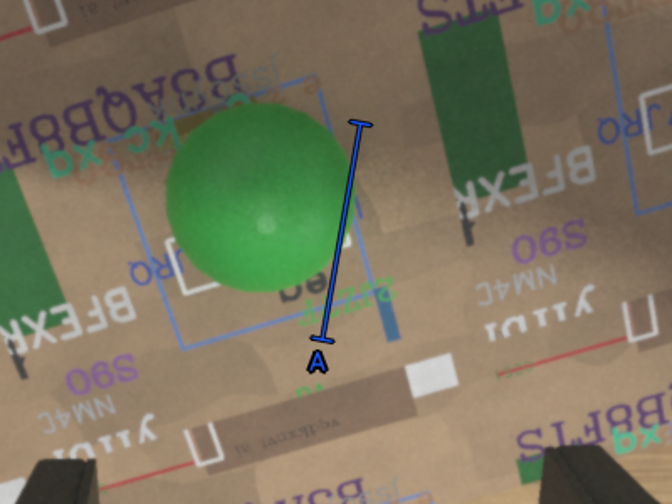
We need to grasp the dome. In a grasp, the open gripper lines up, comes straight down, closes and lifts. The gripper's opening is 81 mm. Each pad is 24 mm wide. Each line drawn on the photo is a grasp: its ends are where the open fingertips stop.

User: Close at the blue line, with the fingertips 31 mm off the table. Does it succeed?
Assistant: No
